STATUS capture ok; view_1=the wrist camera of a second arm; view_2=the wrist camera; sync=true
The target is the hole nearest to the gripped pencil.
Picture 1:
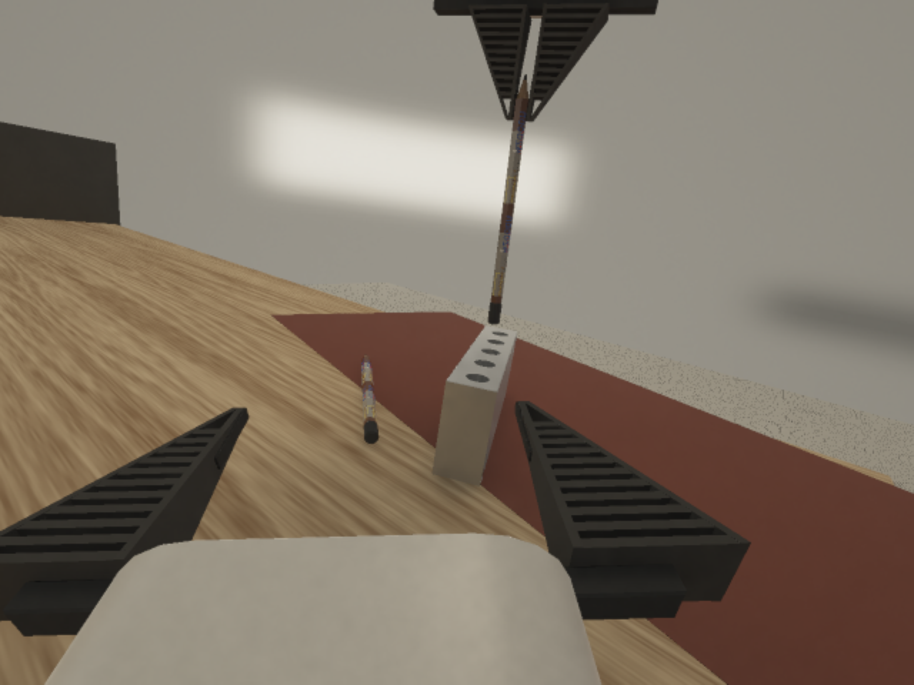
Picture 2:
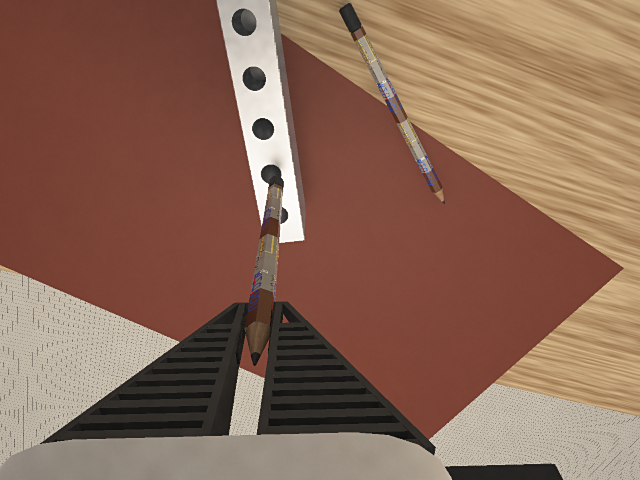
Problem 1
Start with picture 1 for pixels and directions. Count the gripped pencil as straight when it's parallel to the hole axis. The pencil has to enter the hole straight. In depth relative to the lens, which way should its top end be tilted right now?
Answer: Away from the lens

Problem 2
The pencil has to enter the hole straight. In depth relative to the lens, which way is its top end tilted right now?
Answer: Toward the lens

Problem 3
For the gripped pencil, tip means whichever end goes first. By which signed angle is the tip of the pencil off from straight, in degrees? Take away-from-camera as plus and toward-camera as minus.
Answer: +3.3°

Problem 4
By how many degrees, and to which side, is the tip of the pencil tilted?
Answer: 2.4° to the right

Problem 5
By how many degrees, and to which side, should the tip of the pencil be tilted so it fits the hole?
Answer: 2.4° to the left

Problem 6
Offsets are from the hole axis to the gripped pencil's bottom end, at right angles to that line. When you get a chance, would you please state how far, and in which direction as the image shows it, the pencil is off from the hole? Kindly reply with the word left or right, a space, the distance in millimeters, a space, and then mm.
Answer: left 3.8 mm

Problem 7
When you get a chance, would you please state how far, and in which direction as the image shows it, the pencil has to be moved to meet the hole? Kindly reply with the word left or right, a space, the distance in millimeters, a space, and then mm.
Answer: right 3.8 mm
